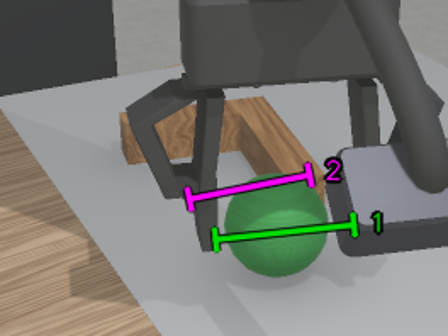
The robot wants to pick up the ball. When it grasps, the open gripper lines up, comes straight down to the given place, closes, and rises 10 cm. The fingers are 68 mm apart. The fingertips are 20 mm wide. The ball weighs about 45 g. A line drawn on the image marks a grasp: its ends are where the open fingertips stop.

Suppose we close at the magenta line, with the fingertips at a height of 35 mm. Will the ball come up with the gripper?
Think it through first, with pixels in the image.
Open fingertips: (189, 199) and (309, 175)
Way in: clear.
The fingers overlap it by 10 mm from their tips.
They meet a corner or a slope.
That's too steep for friction to hold.
Answer: No.
